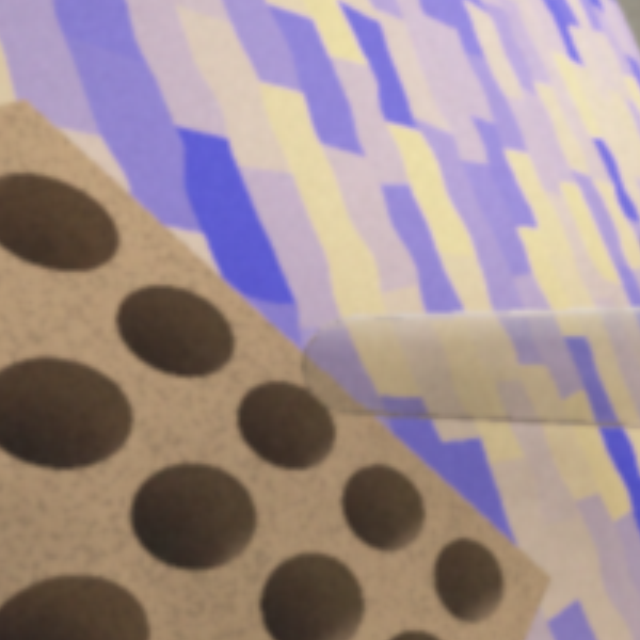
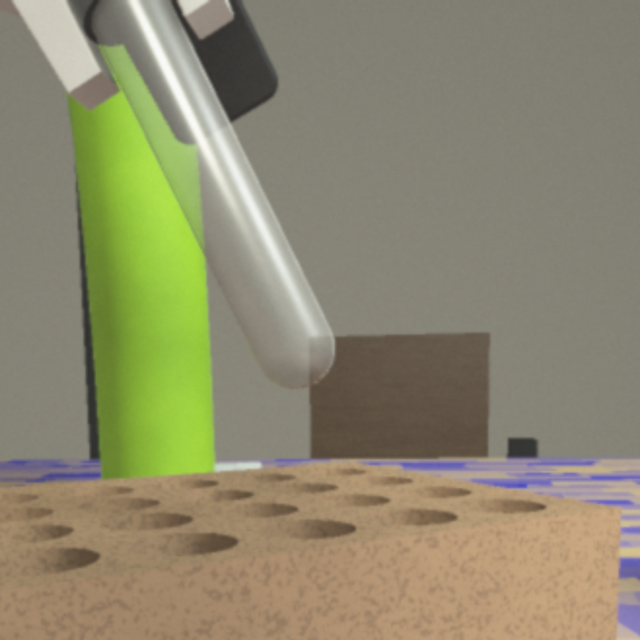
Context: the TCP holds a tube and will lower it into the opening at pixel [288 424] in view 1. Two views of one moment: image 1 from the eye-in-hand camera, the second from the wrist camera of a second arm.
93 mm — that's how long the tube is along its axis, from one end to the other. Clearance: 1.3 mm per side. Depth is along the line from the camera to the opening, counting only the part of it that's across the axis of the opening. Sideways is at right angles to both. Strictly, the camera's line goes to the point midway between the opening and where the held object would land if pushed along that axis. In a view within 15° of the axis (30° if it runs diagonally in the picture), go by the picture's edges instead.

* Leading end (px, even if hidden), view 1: (325, 365)
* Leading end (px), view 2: (312, 384)
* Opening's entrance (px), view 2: (307, 528)
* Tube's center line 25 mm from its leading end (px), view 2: (255, 269)
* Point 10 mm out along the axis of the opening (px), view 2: (306, 475)
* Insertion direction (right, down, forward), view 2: [0.02, 0.99, 0.12]
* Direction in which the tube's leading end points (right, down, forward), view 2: [0.44, 0.90, 0.04]
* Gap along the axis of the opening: 26.9 mm
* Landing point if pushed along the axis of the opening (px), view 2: (314, 518)
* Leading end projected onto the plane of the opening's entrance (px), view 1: (231, 430)

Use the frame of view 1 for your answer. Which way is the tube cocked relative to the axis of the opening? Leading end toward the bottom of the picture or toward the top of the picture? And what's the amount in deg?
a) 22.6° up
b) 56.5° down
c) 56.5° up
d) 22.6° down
a

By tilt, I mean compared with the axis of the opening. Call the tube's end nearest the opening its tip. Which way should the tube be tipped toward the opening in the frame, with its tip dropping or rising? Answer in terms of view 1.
dropping

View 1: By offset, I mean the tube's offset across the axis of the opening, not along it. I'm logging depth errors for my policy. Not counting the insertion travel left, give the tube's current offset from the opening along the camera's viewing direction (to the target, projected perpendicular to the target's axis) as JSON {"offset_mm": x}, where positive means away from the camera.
{"offset_mm": -9.2}
